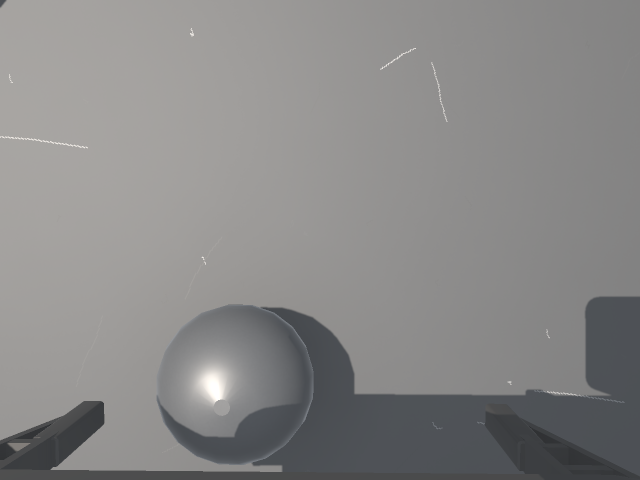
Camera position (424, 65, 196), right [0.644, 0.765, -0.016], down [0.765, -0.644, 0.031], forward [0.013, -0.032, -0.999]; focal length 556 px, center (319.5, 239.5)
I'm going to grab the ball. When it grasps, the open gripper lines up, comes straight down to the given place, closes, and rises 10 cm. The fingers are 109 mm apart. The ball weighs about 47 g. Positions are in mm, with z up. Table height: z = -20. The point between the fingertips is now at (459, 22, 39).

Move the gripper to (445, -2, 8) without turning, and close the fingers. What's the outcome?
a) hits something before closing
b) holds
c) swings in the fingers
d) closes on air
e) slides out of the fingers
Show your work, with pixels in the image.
Open fingertips: (61, 394) and (378, 396)
Their height above the table: 28 mm
Way in: clear.
The fingers overlap it by 25 mm from their tips.
Width at the pads: 52 mm
Once gripped, the pads press on it about 10° from head-on.
Weight: about 47 g
Center of mass: (236, 381), 4 mm horizontally from the middle of where it's gripped
The pads can hold that.
Answer: b

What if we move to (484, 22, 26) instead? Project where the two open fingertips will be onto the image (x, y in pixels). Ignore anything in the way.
(173, 459) and (524, 462)

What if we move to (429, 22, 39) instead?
(37, 334) and (417, 336)

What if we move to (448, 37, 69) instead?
(71, 378) and (541, 381)

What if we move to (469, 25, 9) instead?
(163, 399) and (483, 401)
